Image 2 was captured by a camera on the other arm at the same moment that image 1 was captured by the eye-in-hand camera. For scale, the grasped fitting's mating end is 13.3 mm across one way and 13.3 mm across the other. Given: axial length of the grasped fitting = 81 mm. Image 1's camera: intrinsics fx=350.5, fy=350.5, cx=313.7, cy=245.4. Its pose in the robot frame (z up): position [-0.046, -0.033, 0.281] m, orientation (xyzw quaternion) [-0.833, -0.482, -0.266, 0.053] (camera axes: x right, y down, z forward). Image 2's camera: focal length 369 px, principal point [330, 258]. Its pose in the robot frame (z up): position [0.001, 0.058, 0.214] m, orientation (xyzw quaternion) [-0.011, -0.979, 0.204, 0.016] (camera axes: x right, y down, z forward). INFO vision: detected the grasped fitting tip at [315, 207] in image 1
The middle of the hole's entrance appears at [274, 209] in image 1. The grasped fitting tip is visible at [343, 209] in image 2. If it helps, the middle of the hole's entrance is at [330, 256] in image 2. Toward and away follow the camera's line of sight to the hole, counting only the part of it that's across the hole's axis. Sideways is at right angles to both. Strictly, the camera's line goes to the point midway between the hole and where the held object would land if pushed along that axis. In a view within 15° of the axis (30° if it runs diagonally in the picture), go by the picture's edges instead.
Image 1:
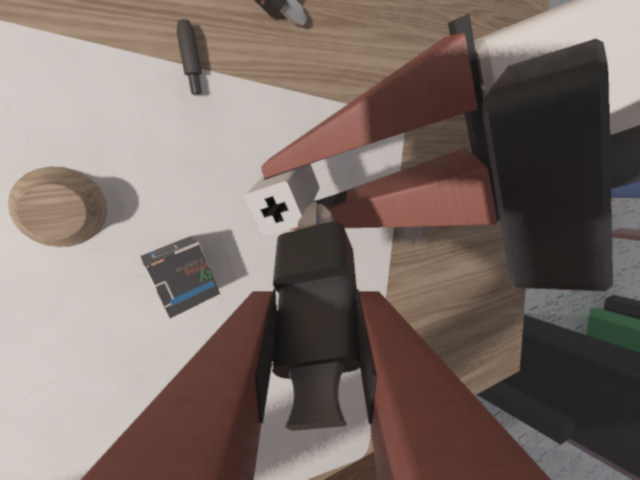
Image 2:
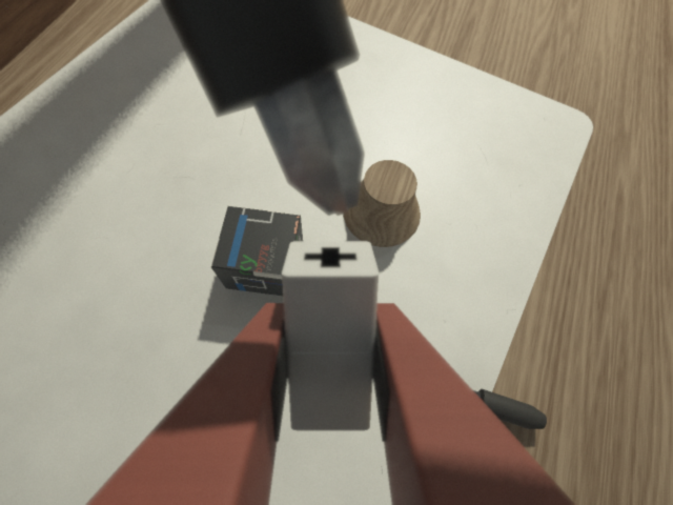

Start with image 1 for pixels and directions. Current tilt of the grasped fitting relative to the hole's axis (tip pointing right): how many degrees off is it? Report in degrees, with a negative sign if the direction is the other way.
-17
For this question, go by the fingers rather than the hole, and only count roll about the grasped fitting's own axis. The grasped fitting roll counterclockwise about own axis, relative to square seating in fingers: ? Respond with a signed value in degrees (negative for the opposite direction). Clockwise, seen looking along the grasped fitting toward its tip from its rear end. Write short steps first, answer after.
Across its tip, its midline runs from [309, 208] to [322, 205]
Square in the fingers, that would run from [309, 207] to [322, 207]
So it's rolled about 19° counterclockwise
So: 19
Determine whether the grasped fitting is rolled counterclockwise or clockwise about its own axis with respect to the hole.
Clockwise
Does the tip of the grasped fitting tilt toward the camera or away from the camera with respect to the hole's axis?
Toward
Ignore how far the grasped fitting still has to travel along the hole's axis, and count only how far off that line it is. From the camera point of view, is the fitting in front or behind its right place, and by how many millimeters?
In front, 21.3 mm
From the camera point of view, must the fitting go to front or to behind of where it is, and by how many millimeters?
To behind, 21.3 mm
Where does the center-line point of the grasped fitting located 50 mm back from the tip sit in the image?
[315, 316]
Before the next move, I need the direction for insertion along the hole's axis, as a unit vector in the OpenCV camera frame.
[0.17, -0.48, 0.86]
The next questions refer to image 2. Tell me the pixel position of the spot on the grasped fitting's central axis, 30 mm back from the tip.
[269, 20]
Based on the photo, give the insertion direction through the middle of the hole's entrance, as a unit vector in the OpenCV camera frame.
[0.00, 0.92, 0.39]
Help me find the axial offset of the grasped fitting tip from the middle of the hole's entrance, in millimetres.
20.1 mm
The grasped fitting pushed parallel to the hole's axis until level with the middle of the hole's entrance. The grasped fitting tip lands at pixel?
[341, 308]
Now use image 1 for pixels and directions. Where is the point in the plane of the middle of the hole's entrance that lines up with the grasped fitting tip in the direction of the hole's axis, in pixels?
[323, 189]
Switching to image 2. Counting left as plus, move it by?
2.6 mm
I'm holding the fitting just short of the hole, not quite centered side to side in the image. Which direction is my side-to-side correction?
Leftward.
